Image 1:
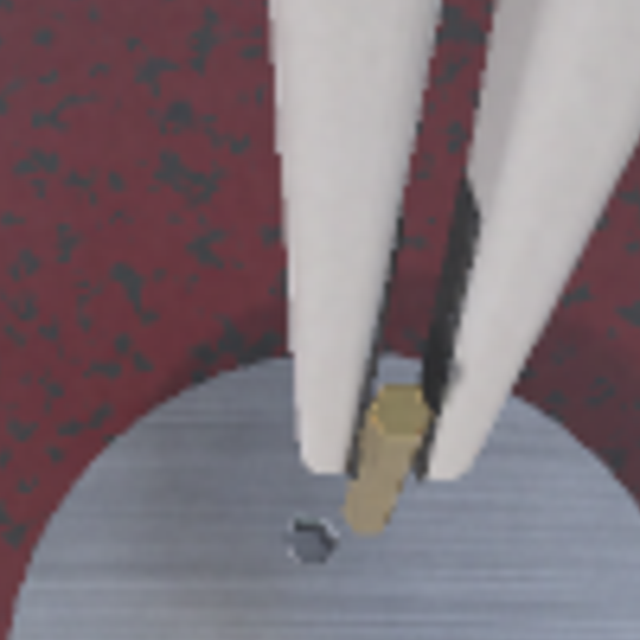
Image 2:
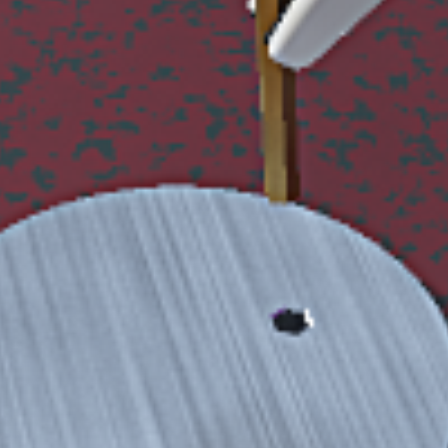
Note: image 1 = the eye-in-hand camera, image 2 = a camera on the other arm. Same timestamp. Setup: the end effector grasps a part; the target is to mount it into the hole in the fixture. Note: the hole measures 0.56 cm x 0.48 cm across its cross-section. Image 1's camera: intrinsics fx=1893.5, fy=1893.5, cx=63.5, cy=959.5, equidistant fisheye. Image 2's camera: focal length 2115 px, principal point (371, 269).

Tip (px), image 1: (367, 512)
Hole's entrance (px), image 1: (311, 541)
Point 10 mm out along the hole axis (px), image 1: (326, 519)
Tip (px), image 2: (282, 196)
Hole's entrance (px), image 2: (291, 320)
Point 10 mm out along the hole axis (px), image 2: (295, 269)
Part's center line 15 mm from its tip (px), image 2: (278, 101)
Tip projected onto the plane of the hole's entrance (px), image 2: (273, 330)
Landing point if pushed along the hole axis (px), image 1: (325, 568)
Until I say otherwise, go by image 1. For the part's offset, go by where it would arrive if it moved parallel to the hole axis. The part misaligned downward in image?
Yes
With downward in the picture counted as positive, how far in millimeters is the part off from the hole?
+3 mm
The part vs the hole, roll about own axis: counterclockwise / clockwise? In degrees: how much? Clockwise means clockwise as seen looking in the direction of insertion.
Can't tell exactly from this view: somewhere between 24 degrees clockwise and 10 degrees counterclockwise. A closer look or another angle would help.
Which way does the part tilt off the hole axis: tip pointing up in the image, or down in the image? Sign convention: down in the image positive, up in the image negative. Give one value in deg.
-4
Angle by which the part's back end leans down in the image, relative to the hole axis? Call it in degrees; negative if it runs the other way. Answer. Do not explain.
4
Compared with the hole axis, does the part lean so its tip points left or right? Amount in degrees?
7 degrees right
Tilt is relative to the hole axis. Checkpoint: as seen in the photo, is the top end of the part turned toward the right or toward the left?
left
